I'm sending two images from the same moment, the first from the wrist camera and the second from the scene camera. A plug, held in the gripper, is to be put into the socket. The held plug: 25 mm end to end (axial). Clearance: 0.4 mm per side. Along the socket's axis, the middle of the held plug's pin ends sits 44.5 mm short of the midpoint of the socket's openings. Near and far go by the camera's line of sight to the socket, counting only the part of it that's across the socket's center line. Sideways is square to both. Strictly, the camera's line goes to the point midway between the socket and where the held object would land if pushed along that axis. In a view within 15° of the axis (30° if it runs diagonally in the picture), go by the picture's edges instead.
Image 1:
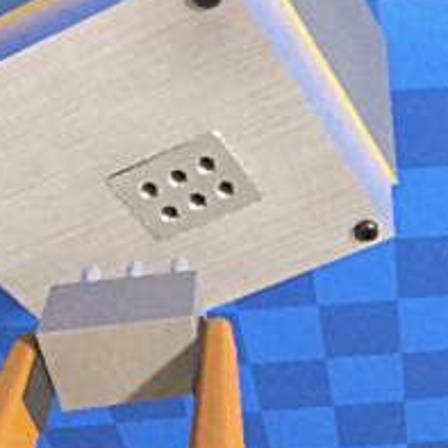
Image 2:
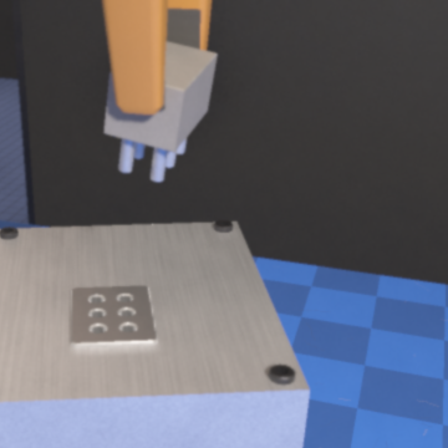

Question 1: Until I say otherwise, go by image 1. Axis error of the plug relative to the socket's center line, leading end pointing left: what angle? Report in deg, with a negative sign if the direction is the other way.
2
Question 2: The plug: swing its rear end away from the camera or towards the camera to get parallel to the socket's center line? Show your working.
If it were straight, the plug would be seen about 45° from end-on
It's seen about 34° from end-on
Its rear end leans 45 - 34 = 11° towards the camera, so its leading end points away from the camera
Final answer: away
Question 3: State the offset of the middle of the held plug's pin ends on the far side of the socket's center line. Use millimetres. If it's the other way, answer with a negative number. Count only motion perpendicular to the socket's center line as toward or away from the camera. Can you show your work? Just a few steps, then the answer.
Image 1: leading end at (140, 284), socket at (187, 189)
Image 2: leading end at (152, 159), socket at (112, 312)
Let g be the gap along the axis, d the offset away from image 1's camera, and s the offset to the right in image 1
s ≈ -5.1 mm
In image 1 it looks 19.9 mm out along the axis: 0.62 g + 0.79 d + 0.01 s = 19.9
In image 2 it looks 37.0 mm out along the axis: 0.86 g + 0.34 d - 0.37 s = 37.0
Solving: g = 44.7 mm, d = -9.8 mm
Final answer: -9.8
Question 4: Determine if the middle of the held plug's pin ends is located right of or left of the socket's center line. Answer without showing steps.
left
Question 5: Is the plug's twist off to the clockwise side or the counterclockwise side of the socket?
clockwise
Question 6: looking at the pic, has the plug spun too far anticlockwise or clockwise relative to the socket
clockwise
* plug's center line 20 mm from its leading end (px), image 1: (128, 348)
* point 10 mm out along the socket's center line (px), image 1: (181, 215)
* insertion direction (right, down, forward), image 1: [-0.09, -0.67, 0.74]
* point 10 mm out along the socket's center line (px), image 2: (111, 280)
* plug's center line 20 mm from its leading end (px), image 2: (163, 81)
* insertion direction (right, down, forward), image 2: [0.01, 0.87, 0.49]
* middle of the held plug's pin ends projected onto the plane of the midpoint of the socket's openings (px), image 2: (151, 317)
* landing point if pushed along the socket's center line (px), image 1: (172, 152)
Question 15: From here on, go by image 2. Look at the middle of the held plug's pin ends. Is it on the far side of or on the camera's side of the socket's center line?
camera's side
